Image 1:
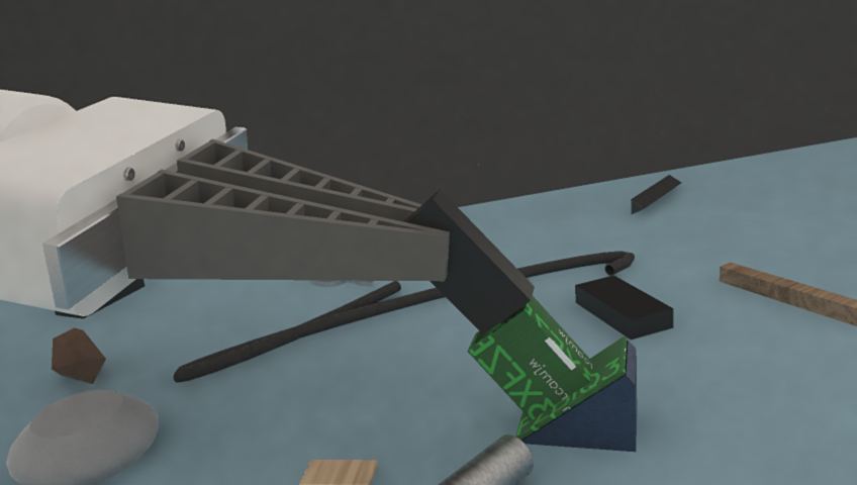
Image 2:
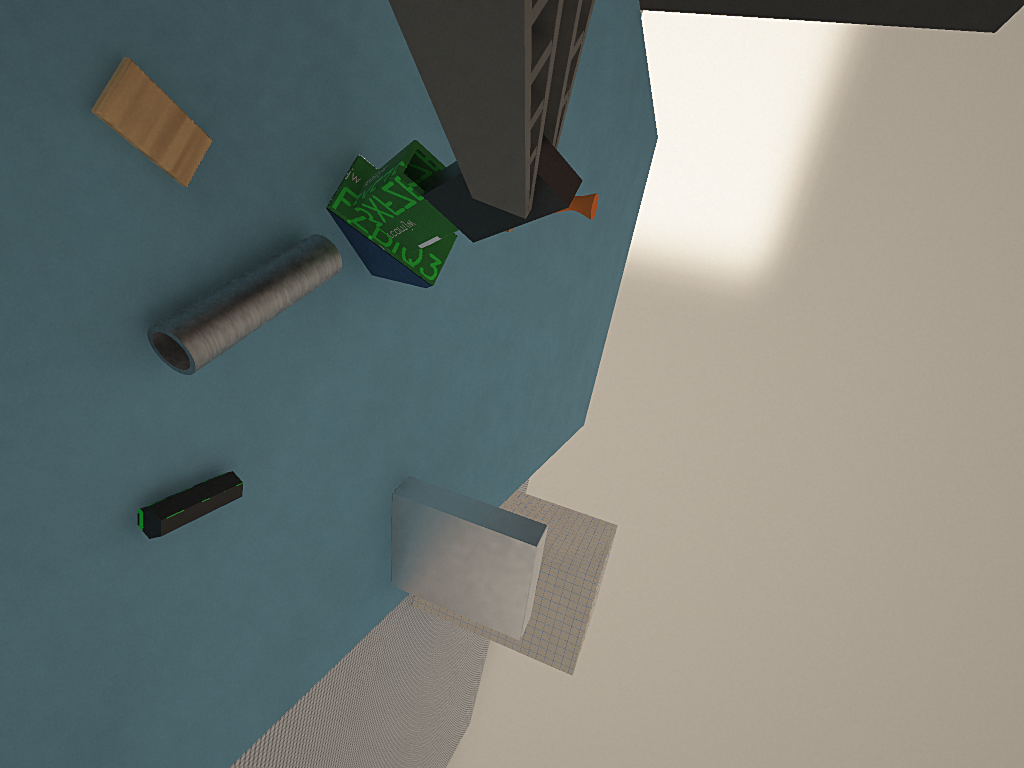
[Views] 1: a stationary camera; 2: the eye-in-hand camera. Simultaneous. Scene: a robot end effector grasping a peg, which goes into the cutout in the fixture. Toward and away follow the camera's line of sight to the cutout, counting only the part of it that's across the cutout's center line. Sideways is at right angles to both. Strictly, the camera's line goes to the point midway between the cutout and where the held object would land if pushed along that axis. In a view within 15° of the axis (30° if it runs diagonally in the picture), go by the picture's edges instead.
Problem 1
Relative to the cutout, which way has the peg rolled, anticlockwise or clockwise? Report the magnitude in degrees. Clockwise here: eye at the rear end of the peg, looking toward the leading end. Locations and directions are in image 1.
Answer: clockwise, 3°
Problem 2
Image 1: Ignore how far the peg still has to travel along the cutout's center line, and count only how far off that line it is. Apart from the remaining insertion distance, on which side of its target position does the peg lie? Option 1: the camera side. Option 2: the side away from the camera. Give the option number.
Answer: 1
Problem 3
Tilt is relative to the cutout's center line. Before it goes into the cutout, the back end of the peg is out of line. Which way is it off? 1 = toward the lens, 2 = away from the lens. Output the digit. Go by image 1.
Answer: 1
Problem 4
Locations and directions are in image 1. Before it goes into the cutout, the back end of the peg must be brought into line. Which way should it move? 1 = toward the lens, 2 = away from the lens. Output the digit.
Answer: 2
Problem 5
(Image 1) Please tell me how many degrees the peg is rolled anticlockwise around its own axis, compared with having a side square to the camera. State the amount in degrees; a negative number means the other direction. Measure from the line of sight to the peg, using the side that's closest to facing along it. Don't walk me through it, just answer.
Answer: -28
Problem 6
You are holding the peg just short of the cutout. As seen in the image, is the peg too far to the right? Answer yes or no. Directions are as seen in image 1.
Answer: Yes
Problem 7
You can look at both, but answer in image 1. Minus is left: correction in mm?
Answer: -5.6 mm
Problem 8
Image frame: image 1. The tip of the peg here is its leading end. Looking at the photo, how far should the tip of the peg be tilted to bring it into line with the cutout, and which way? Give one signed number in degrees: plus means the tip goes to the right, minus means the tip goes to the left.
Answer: -2°
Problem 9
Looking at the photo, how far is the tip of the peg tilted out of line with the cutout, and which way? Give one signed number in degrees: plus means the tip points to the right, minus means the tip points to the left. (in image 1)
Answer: 2°
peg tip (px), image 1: [508, 310]
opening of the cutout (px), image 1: [498, 322]
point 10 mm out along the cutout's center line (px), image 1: [481, 302]
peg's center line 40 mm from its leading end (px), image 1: [433, 233]
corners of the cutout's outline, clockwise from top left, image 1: [478, 332], [525, 297], [520, 310], [472, 346]
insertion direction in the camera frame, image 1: [0.67, 0.74, 0.08]
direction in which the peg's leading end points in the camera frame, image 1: [0.69, 0.71, 0.14]
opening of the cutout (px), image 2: [438, 185]
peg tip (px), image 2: [455, 209]
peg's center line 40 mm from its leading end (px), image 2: [526, 174]
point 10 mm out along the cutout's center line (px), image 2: [454, 175]
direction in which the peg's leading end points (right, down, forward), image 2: [-0.60, -0.02, 0.80]
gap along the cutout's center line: 2.3 mm
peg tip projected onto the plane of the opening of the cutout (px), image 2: [451, 210]
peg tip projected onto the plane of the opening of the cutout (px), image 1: [513, 315]
